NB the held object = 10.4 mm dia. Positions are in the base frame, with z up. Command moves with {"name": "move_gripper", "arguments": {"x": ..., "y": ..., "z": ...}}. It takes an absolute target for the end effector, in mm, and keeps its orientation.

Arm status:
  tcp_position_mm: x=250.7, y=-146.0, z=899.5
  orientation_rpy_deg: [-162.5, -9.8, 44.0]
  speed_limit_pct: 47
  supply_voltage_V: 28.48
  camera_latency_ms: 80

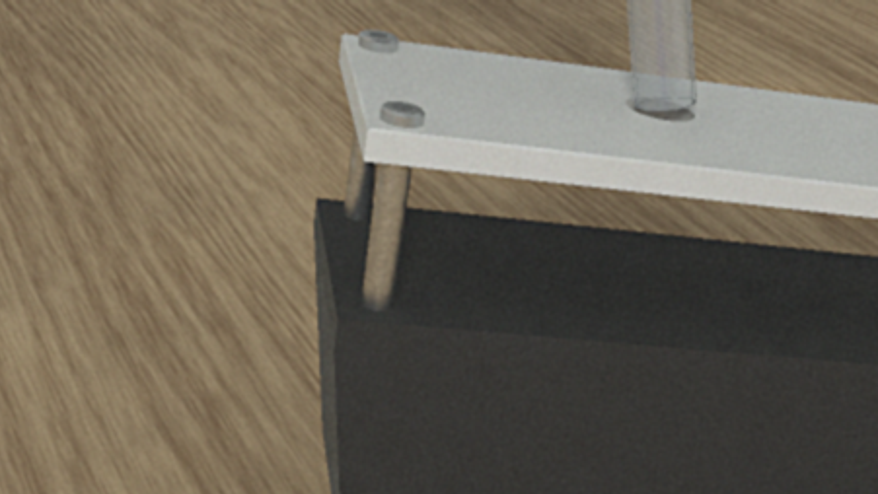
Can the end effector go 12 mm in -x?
{"name": "move_gripper", "arguments": {"x": 238.7, "y": -146.0, "z": 899.5}}
